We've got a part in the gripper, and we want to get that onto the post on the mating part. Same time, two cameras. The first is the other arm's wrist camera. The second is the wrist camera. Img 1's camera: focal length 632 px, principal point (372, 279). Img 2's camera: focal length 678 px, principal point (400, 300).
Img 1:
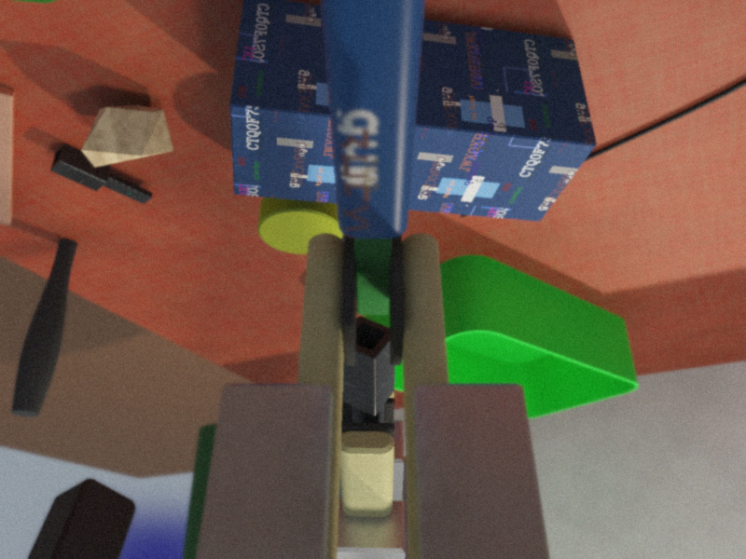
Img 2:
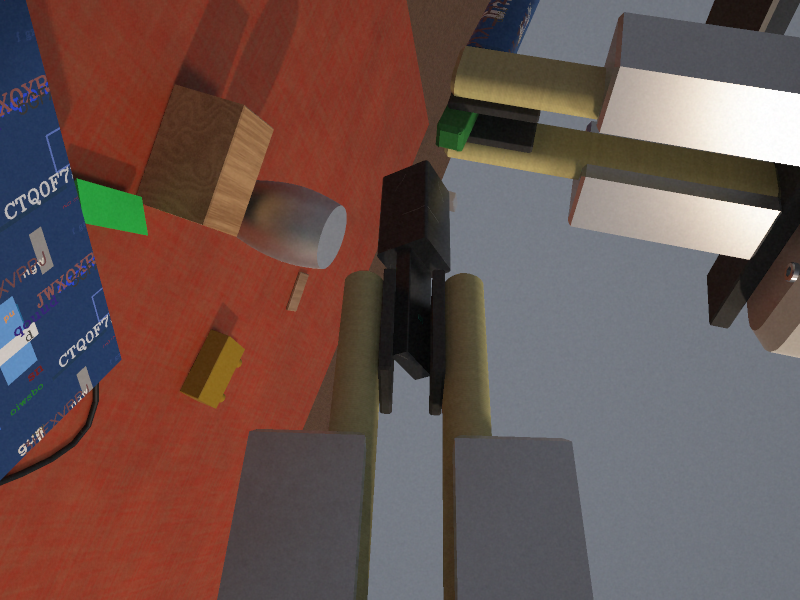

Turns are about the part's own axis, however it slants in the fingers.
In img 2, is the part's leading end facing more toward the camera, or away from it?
away

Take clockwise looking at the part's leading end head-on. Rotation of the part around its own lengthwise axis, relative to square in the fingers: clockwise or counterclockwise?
clockwise

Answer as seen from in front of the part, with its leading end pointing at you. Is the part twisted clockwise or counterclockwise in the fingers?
clockwise

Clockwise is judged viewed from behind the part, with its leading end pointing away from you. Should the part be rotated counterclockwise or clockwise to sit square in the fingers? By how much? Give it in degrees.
clockwise, 29°

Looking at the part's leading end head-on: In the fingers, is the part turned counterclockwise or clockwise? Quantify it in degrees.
clockwise, 29°
